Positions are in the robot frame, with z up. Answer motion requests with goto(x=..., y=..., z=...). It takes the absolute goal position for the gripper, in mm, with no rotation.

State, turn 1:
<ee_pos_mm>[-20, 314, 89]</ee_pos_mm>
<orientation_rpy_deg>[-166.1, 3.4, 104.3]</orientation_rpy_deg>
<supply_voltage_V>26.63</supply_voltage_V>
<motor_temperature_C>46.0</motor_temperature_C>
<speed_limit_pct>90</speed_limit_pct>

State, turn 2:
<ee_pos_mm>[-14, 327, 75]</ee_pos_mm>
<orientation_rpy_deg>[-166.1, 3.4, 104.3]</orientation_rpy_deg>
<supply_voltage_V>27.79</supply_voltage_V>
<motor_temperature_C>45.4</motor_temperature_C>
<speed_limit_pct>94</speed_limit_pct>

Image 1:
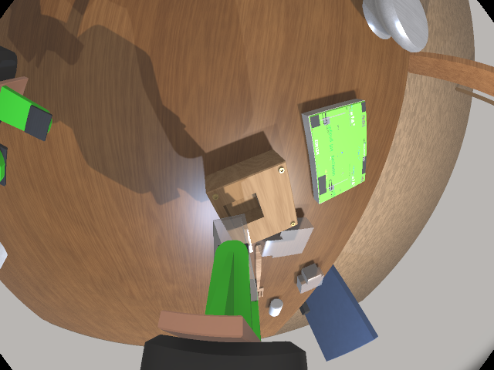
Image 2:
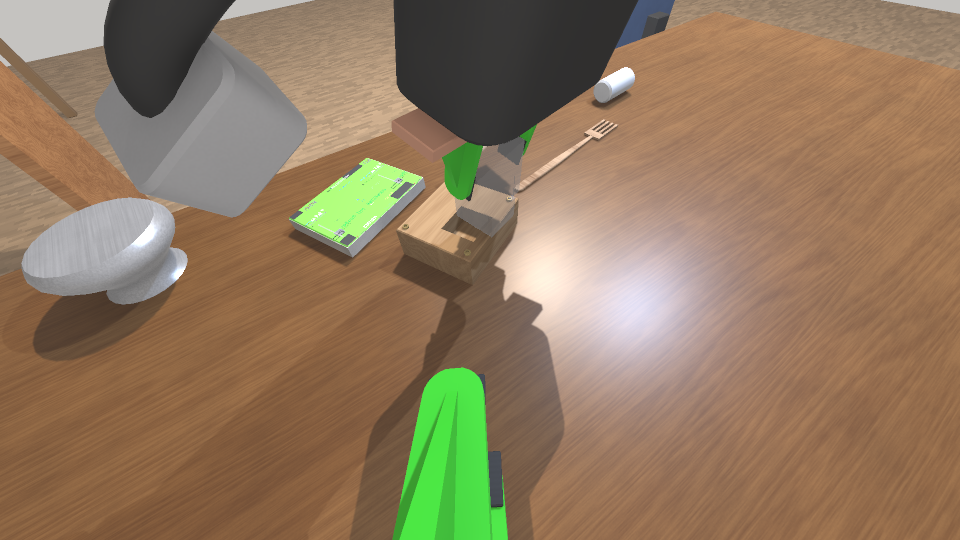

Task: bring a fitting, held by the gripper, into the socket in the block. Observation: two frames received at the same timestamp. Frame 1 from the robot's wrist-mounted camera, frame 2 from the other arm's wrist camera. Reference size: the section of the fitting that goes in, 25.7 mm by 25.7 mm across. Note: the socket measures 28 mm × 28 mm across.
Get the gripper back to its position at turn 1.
goto(x=-20, y=314, z=89)
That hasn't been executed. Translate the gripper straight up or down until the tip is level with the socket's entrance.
goto(x=-14, y=327, z=69)
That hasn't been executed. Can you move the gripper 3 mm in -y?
goto(x=-14, y=324, z=75)
